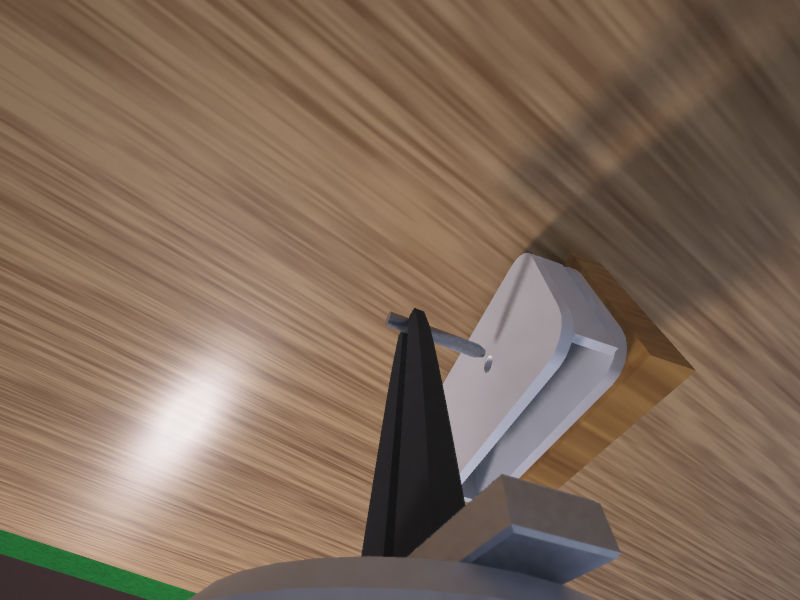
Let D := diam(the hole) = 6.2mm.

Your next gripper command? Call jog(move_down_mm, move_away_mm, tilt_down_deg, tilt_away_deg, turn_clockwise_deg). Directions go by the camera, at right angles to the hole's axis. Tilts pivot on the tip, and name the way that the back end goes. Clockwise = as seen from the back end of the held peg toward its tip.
jog(3.5, -0.7, 2, 6, 0)
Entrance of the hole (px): [488, 364]
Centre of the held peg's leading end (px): [483, 353]
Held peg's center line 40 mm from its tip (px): [389, 319]
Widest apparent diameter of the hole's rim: 16 px
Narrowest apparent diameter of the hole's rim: 6 px
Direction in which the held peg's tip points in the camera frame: [0.92, 0.35, 0.19]
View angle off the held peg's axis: 63°
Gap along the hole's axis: 2.9 mm
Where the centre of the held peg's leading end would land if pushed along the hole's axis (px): [490, 355]
